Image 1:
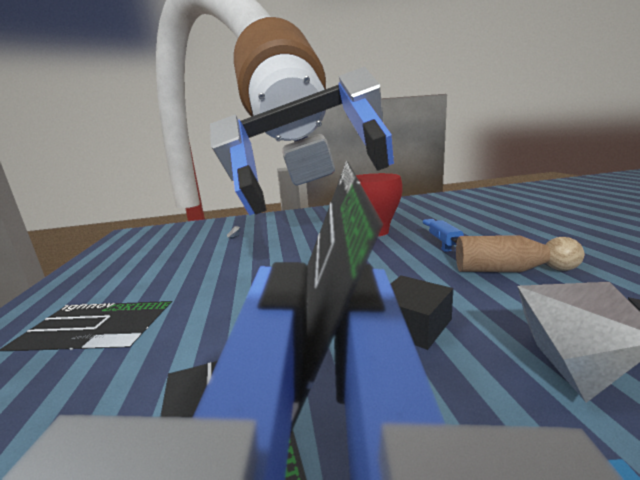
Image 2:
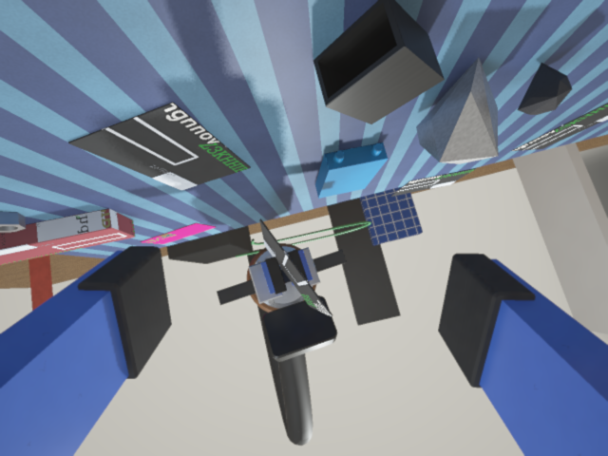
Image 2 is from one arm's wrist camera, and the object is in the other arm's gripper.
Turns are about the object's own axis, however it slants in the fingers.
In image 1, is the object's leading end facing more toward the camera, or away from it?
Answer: Away
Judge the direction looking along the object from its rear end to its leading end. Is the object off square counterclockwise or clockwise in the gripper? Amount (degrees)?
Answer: Clockwise, 19°
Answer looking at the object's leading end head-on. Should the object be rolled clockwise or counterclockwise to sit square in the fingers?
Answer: Clockwise
